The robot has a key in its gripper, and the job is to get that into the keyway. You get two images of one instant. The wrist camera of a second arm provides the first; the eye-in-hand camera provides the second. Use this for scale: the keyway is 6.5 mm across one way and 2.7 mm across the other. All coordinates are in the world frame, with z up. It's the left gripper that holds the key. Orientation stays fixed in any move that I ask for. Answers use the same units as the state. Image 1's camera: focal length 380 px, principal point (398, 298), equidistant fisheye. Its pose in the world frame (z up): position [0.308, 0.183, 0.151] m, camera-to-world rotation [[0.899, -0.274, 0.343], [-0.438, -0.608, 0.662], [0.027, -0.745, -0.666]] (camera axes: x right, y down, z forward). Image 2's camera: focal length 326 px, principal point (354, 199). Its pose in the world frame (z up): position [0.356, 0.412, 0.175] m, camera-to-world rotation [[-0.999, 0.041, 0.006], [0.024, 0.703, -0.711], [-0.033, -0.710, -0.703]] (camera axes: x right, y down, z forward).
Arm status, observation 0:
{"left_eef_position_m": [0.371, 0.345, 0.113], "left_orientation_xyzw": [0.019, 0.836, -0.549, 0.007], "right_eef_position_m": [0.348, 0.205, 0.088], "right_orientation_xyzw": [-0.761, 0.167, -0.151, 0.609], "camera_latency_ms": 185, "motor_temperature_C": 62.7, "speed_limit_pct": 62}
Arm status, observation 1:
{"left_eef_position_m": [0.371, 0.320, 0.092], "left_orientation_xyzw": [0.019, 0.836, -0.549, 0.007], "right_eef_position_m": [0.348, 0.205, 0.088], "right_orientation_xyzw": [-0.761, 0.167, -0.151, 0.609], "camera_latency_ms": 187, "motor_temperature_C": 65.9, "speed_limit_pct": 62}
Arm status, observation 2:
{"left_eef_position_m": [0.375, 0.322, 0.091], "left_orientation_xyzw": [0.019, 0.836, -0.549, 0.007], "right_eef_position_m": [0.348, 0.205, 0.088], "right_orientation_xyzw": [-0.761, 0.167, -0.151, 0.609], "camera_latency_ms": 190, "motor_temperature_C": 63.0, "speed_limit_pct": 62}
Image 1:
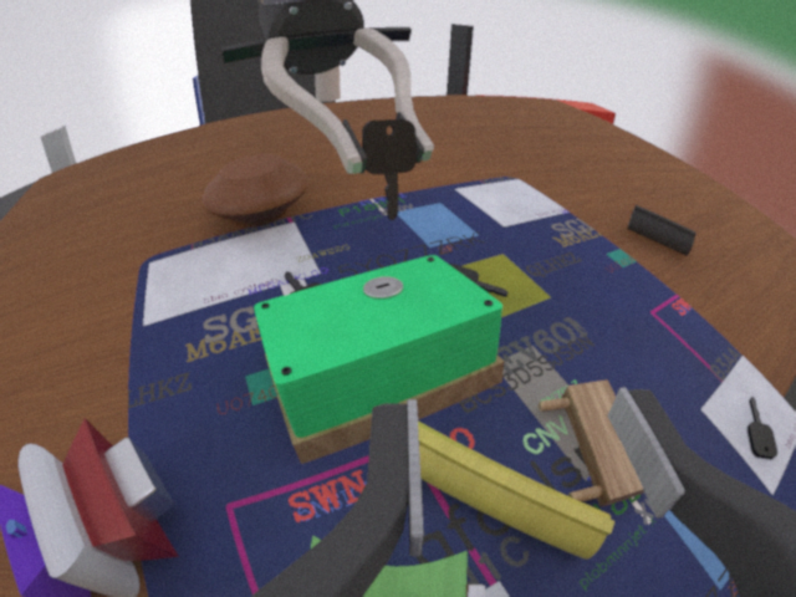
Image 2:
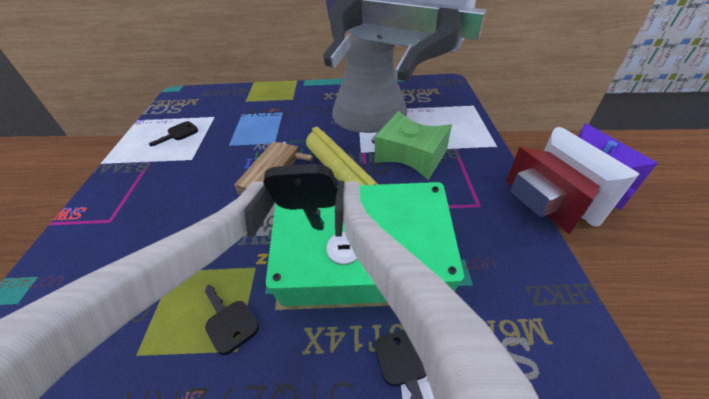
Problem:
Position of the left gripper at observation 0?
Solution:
[0.371, 0.345, 0.113]

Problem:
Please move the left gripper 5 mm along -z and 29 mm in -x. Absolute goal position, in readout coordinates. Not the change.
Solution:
[0.346, 0.322, 0.086]

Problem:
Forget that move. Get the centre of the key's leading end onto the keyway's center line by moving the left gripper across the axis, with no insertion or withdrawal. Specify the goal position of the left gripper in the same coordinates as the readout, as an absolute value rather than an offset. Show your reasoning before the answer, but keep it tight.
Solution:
Now at [0.375, 0.322, 0.091]
Move by [-0.009, -0.004, 0.001]
x: 0.375 - 0.009 = 0.366
y: 0.322 - 0.004 = 0.318
z: 0.091 + 0.001 = 0.092
Answer: [0.366, 0.318, 0.092]
